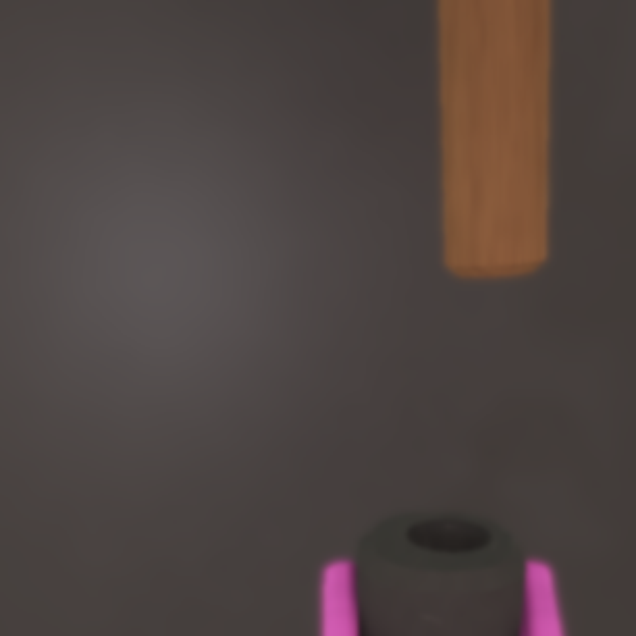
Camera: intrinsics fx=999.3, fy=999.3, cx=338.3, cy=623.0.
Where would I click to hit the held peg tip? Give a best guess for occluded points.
(495, 273)
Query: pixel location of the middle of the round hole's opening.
(448, 535)
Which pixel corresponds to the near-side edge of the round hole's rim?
(447, 552)
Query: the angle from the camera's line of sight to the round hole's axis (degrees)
67°
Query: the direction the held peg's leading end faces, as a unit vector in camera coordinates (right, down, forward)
[0.07, 0.91, 0.41]
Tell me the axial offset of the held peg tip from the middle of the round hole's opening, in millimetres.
29.9 mm
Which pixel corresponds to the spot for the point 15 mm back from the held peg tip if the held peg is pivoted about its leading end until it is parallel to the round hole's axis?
(507, 95)
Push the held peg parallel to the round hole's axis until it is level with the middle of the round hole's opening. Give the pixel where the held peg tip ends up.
(475, 558)
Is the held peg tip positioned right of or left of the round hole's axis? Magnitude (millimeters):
Right, 3.1 mm
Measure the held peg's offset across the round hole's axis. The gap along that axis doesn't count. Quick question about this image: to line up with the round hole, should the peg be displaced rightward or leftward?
It should be displaced leftward.
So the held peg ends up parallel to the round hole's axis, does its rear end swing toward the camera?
Yes
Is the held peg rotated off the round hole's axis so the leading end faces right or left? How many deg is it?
Right, 4°
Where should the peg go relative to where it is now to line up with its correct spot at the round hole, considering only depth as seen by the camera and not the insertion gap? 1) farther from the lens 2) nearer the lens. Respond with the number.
1
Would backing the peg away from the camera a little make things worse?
No
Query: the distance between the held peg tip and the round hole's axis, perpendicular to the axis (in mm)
7.0 mm
